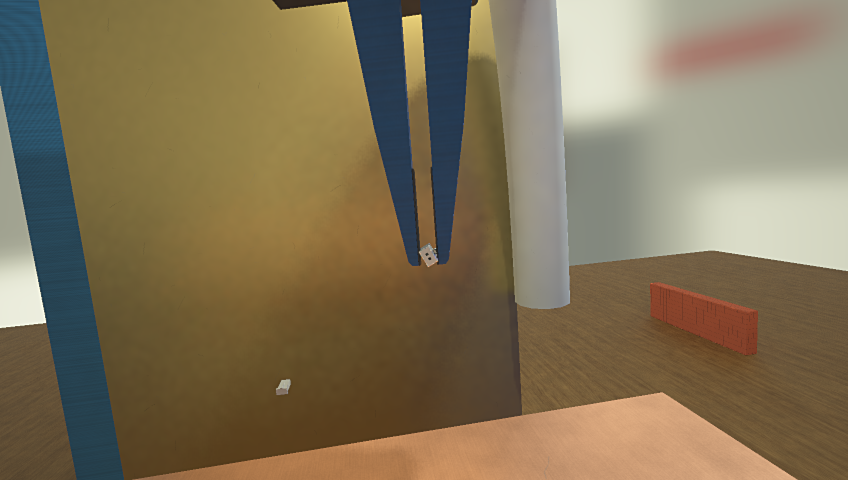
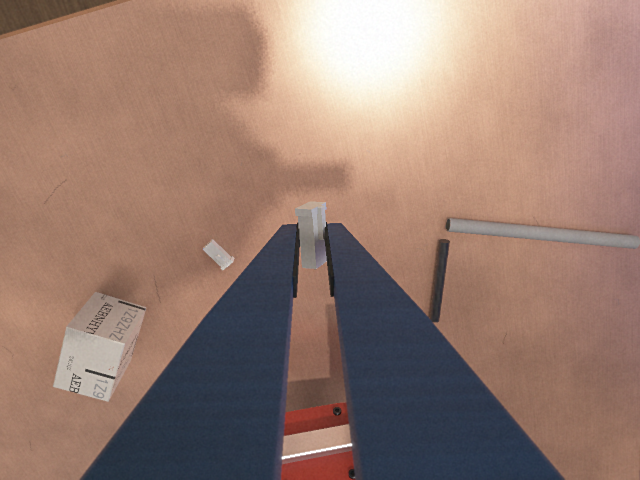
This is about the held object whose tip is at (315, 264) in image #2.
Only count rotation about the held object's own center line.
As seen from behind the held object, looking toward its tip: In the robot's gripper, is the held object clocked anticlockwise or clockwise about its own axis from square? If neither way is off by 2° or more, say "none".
clockwise
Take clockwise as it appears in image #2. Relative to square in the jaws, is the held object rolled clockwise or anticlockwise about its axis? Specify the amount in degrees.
clockwise, 28.2°
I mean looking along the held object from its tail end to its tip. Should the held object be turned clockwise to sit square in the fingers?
no
